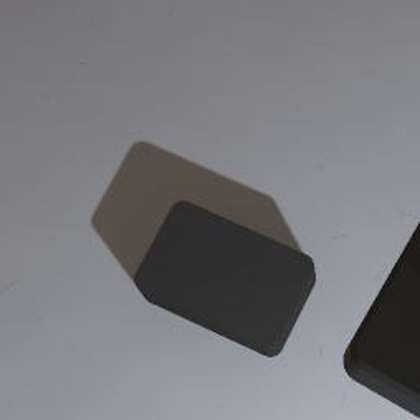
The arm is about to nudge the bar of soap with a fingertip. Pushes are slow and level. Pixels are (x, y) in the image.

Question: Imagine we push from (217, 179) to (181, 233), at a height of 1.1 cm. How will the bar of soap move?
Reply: It slides, and turns counterclockwise by about 20° (seen from above).

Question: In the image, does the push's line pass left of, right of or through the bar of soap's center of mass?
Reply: Left of it
